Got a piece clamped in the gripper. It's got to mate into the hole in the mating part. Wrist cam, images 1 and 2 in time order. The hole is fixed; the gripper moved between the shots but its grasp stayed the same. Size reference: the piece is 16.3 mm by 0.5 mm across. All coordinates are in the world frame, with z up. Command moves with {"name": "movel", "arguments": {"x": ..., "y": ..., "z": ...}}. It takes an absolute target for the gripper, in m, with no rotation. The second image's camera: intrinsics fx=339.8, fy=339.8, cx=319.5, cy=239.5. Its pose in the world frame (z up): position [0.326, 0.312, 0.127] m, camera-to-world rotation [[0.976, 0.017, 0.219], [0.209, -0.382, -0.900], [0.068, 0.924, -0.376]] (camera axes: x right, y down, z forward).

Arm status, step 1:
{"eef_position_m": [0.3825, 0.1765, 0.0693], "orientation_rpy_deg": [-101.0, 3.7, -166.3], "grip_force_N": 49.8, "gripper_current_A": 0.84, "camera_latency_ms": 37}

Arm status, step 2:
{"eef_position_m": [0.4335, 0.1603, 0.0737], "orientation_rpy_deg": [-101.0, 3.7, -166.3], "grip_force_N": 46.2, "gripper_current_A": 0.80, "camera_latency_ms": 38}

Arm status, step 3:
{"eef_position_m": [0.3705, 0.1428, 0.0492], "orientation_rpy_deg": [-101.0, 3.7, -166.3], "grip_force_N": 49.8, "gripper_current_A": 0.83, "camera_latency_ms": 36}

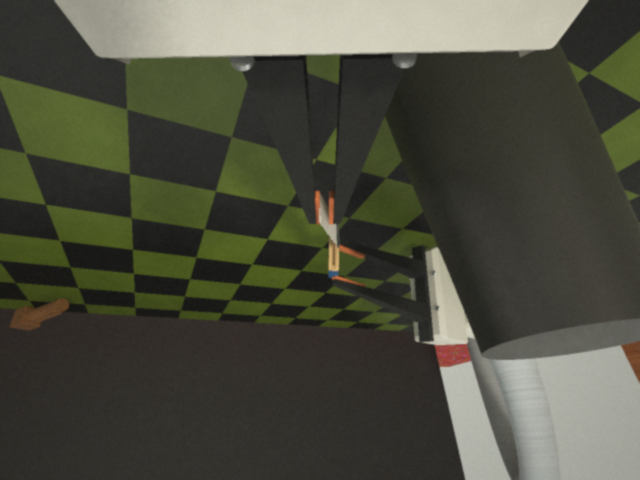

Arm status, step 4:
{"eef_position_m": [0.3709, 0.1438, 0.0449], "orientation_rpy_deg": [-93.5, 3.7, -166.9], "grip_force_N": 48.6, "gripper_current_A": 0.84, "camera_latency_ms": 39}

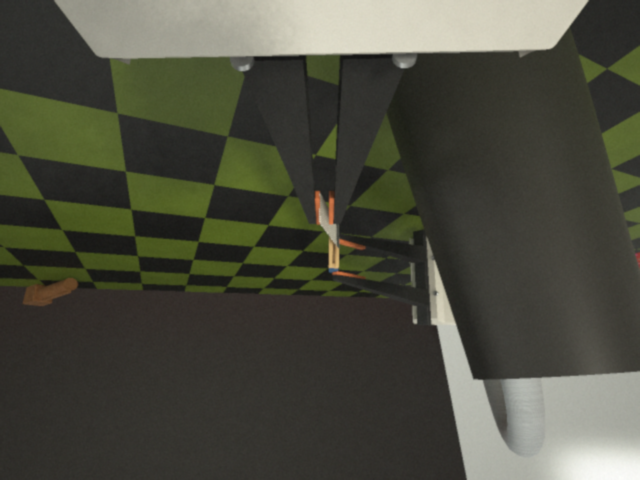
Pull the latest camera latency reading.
39 ms
